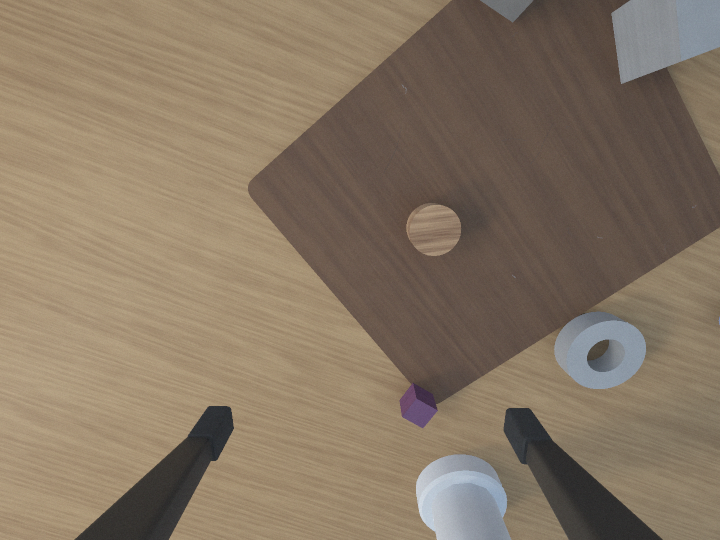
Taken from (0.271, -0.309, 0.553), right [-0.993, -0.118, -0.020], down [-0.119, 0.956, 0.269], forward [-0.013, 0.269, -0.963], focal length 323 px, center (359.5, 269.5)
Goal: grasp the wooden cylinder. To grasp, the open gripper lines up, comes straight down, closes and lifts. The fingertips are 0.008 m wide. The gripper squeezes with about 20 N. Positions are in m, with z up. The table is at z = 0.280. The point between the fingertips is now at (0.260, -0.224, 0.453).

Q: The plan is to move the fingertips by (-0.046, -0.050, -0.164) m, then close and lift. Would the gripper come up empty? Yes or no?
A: No

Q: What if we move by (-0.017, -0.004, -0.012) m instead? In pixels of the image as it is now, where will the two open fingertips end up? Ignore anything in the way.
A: (285, 393) and (535, 395)

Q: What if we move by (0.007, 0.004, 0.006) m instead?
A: (205, 435) and (487, 437)
